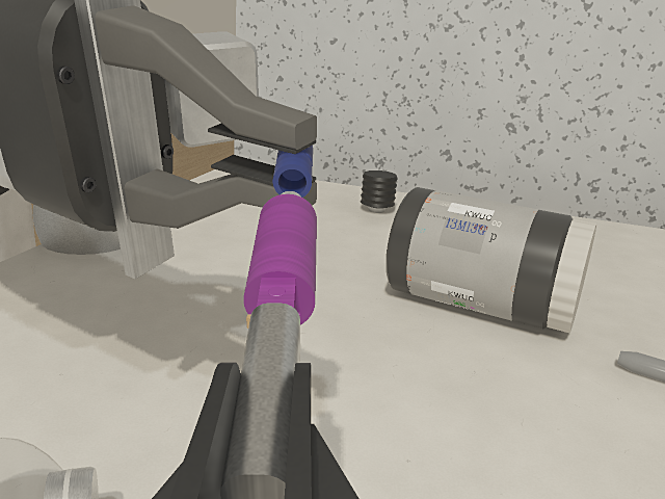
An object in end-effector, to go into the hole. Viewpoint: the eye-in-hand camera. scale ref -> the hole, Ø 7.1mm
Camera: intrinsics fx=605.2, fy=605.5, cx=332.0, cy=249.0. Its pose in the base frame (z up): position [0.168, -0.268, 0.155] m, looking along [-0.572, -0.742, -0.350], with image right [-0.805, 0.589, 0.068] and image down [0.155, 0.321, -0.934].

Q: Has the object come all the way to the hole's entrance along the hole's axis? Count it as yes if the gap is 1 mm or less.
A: No

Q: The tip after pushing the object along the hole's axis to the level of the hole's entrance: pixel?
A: (292, 182)

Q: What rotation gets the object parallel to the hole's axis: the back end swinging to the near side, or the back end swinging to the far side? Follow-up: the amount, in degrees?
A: 0°

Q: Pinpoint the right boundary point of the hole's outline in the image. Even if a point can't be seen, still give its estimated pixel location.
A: (306, 184)

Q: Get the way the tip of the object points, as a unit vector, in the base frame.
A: [-0.56, -0.81, 0.17]

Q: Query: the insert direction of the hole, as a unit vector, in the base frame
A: [-0.56, -0.81, 0.17]

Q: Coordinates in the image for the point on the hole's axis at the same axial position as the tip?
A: (290, 202)

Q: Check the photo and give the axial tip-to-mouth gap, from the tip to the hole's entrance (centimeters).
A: 1.16 cm

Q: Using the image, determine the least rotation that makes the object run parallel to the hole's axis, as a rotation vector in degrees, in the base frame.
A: [0, 0, 0]

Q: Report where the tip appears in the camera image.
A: (290, 202)

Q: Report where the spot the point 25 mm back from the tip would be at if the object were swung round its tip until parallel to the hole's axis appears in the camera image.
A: (284, 257)

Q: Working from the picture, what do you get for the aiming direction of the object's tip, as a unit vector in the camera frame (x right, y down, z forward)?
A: [-0.01, -0.51, 0.86]

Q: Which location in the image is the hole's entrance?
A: (292, 182)

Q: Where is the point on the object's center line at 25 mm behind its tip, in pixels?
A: (284, 257)

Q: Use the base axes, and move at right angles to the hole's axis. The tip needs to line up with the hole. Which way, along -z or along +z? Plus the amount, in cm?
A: 0.00 cm
